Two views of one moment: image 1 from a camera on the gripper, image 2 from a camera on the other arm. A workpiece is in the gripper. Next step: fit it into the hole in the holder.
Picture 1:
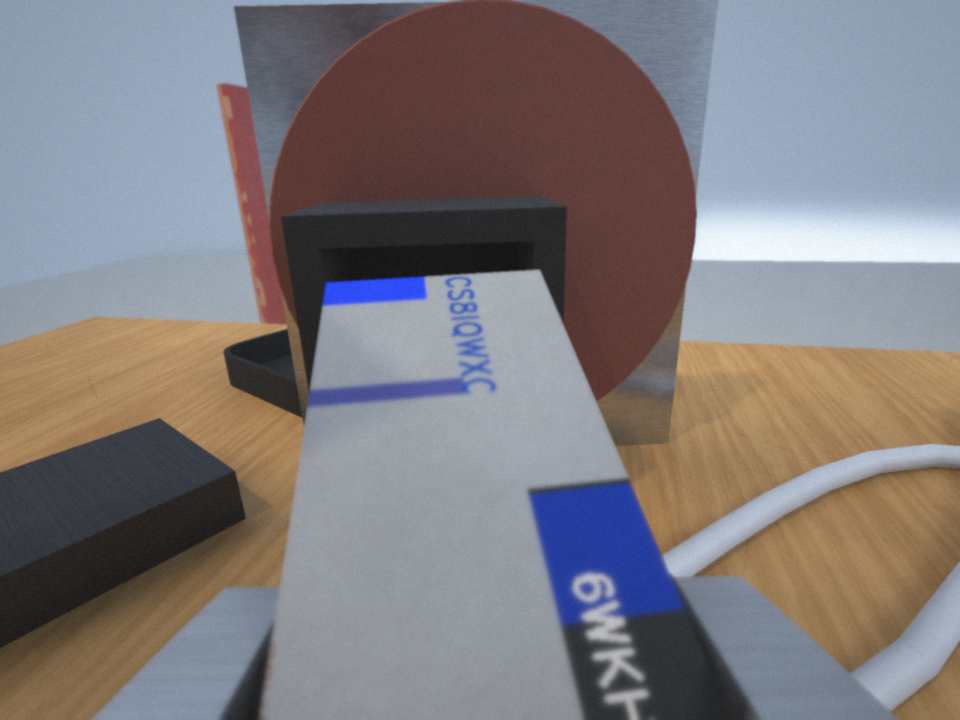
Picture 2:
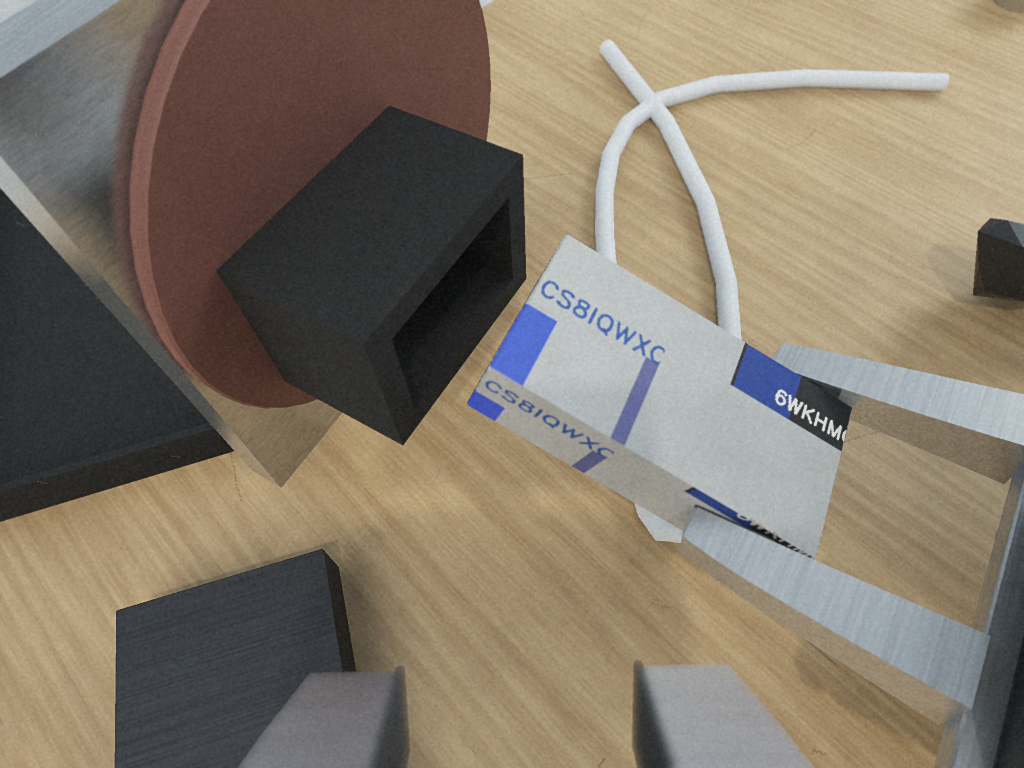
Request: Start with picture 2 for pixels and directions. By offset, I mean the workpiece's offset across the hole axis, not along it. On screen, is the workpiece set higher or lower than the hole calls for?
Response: higher
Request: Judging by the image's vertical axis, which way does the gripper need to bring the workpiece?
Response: Down
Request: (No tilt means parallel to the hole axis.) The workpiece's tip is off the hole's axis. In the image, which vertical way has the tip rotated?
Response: Up
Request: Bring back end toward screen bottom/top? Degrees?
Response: Toward screen top, 6.4°
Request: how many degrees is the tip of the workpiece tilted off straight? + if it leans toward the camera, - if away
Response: +19.9°
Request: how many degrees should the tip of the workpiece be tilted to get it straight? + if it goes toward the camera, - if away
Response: -19.9°
